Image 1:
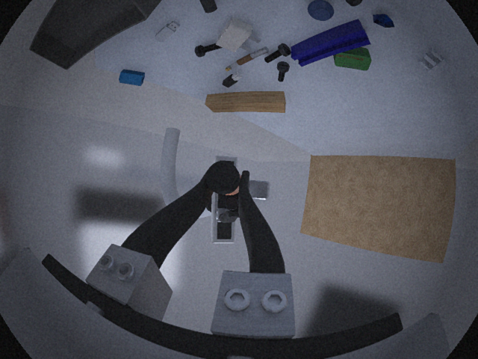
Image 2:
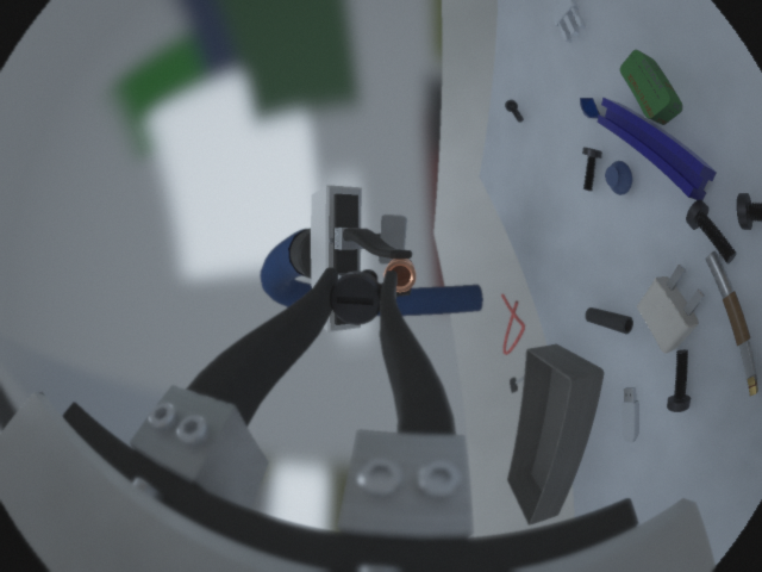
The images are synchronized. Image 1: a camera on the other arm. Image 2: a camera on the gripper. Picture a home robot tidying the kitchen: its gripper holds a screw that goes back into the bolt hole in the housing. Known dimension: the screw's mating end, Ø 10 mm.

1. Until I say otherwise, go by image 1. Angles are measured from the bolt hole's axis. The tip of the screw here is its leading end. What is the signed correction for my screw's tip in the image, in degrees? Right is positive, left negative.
-2°

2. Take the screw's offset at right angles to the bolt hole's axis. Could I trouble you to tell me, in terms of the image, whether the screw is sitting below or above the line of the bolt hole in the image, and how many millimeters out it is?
Below, 15.2 mm
